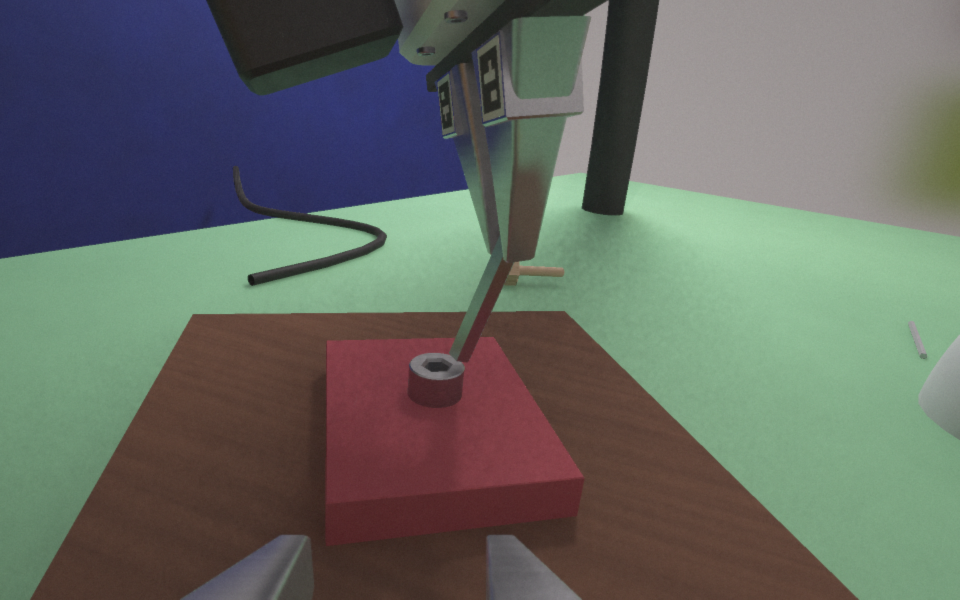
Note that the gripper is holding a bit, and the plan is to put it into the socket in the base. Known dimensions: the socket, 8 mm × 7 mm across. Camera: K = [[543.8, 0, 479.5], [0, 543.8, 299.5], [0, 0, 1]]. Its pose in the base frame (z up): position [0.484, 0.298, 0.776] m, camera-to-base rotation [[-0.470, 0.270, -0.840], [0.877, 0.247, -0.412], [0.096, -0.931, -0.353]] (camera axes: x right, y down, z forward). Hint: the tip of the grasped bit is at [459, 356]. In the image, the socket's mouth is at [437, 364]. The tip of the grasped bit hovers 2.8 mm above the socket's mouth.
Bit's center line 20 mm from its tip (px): [482, 304]
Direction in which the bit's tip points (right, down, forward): [-0.35, 0.80, 0.48]
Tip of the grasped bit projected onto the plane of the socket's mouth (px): [458, 364]
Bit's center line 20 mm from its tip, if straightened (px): [465, 295]

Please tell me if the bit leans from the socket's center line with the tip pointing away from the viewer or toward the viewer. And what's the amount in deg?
10° away

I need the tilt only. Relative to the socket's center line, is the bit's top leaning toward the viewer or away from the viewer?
Toward

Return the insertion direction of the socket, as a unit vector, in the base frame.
[0.00, 0.00, -1.00]

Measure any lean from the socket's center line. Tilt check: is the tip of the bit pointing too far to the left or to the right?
left

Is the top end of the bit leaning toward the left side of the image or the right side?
Right side

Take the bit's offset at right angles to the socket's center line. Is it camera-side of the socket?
No.

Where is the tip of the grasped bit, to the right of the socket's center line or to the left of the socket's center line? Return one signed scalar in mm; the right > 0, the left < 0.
6.7

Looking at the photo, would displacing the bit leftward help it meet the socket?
Yes
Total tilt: 18°
